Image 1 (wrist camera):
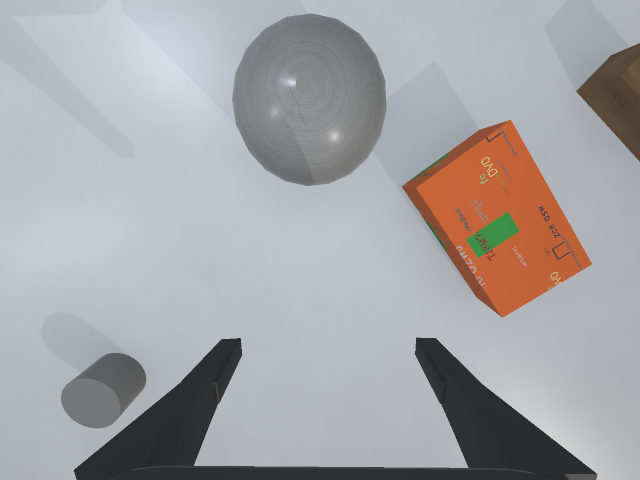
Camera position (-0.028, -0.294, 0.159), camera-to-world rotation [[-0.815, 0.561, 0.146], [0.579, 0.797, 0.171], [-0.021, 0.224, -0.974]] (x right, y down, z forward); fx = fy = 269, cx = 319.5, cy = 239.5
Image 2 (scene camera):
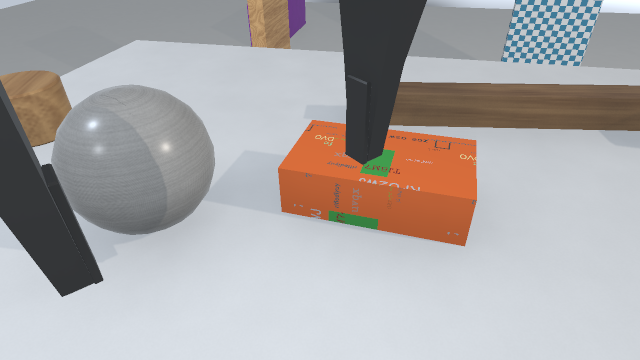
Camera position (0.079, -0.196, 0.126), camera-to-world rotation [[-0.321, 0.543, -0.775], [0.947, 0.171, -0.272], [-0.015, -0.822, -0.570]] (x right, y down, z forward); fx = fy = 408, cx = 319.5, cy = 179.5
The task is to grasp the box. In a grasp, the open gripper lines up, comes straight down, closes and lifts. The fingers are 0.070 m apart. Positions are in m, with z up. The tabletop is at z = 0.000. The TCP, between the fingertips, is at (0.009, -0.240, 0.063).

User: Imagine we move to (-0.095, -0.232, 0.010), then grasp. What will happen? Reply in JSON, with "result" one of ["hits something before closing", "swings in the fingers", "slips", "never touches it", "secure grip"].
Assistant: {"result": "hits something before closing"}

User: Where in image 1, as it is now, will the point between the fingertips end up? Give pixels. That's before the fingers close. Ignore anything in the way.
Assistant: (491, 201)

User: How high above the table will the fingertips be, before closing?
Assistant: 0.010 m
